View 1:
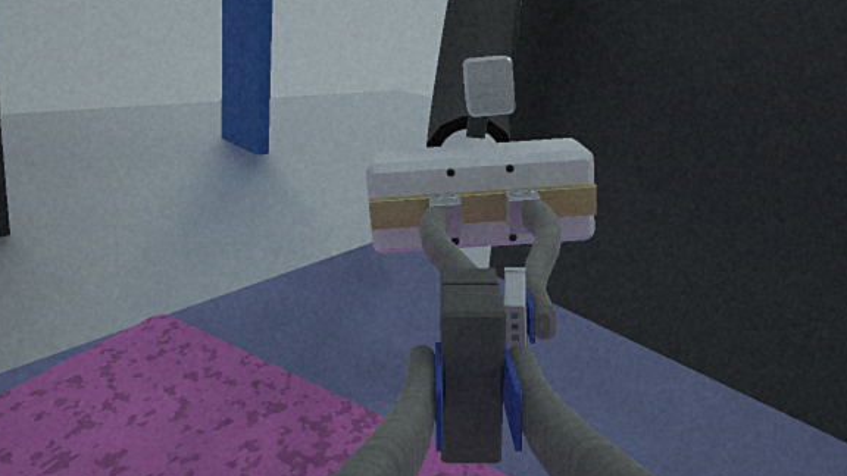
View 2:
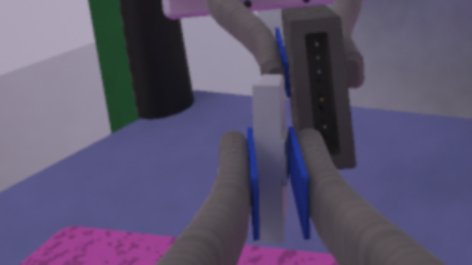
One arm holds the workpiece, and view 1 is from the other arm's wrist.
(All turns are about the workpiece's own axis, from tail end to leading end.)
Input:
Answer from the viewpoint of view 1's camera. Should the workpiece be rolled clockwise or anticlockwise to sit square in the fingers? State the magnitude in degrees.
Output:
0°
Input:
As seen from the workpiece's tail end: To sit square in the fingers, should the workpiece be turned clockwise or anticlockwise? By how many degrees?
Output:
0°
